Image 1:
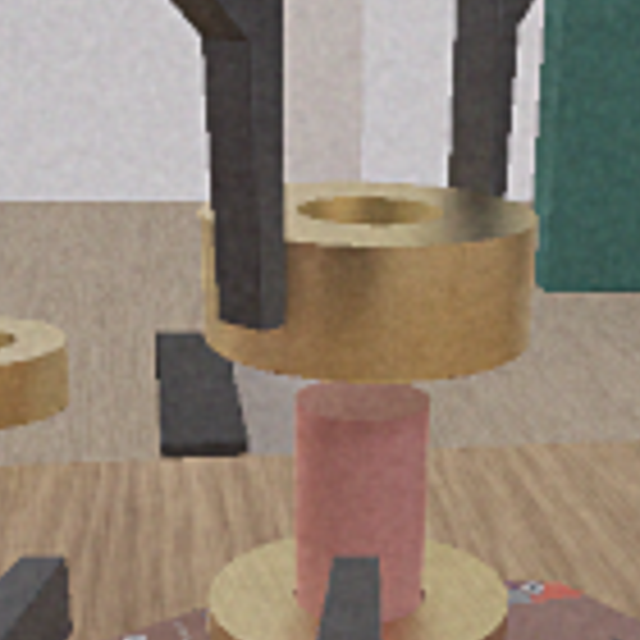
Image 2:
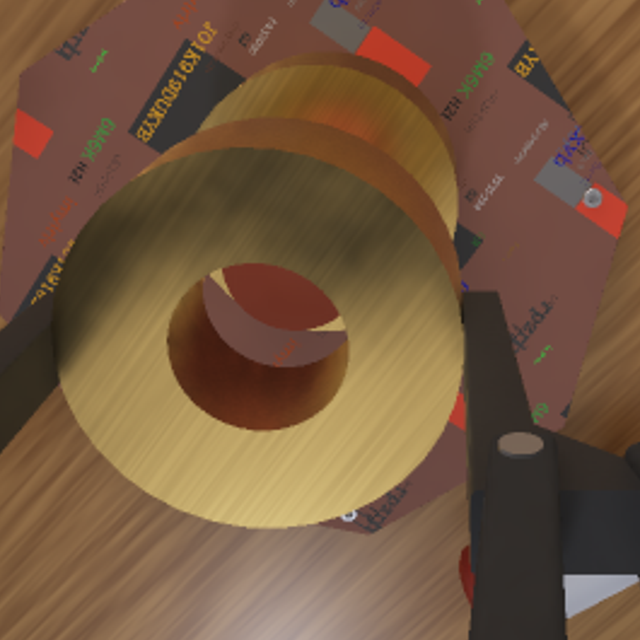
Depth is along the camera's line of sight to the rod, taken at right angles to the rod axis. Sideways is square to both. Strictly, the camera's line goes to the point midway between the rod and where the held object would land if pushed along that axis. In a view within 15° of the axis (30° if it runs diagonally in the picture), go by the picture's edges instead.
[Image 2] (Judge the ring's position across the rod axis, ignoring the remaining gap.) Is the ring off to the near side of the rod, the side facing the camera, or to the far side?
far
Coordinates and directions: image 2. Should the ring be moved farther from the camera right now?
No
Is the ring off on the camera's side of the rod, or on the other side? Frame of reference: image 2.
the other side
